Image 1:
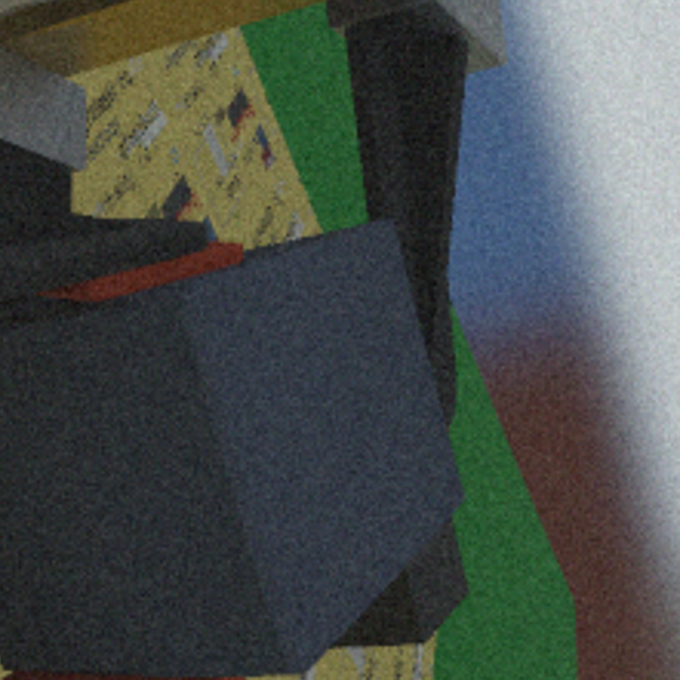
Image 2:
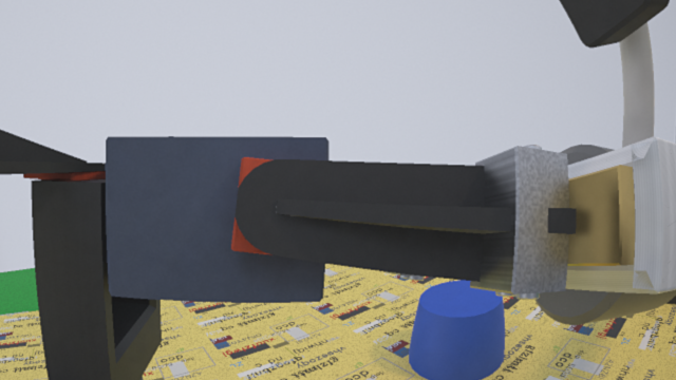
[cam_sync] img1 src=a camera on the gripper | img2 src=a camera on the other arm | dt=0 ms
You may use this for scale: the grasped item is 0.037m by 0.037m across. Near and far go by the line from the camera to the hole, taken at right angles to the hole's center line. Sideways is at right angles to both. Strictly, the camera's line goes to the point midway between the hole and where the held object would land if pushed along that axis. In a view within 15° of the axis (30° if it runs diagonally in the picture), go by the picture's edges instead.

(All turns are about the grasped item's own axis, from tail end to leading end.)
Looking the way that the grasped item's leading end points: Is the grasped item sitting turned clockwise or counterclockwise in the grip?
Counterclockwise

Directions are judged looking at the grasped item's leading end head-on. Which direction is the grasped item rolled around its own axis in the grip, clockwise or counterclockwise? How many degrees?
12.5° clockwise
